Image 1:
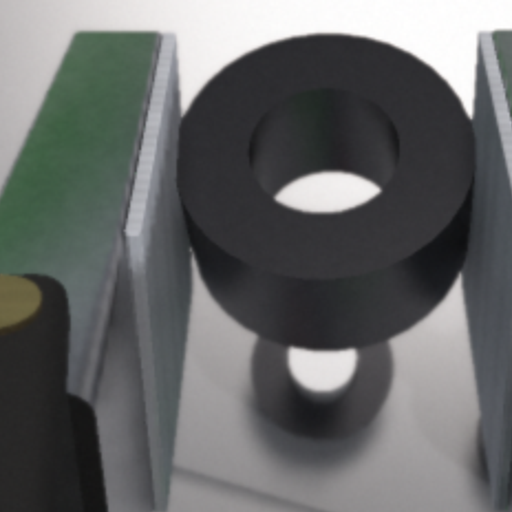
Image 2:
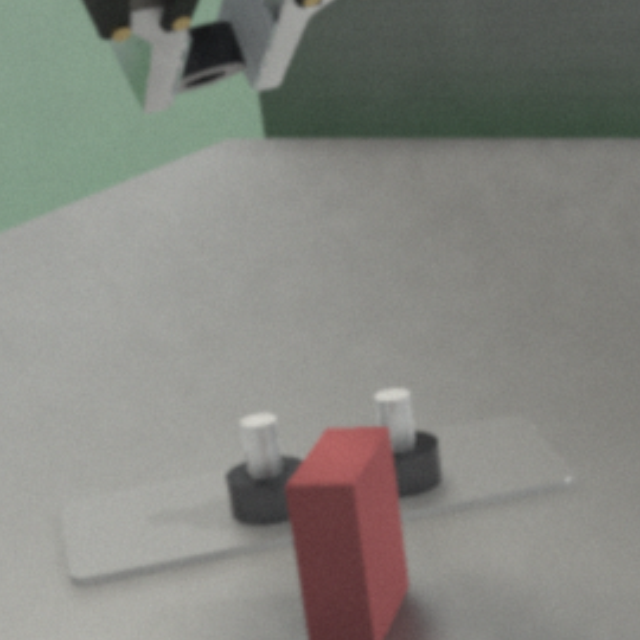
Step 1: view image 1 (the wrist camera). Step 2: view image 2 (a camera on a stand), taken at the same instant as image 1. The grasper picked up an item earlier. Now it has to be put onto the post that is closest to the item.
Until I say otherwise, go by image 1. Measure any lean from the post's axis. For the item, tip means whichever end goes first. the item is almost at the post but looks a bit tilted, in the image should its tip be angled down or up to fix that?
its tip should be angled up.
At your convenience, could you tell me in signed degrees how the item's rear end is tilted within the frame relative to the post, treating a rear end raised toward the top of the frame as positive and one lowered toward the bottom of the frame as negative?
+21°
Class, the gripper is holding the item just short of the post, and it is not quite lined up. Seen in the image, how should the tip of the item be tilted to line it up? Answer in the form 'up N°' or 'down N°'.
up 21°
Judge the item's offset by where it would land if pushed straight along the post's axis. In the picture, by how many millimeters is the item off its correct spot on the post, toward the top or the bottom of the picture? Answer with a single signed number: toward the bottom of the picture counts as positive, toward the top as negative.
-1.1 mm
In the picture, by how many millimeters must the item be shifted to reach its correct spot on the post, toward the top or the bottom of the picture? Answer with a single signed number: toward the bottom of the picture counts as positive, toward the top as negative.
+1.1 mm
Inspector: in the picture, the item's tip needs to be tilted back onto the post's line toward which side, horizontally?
Left
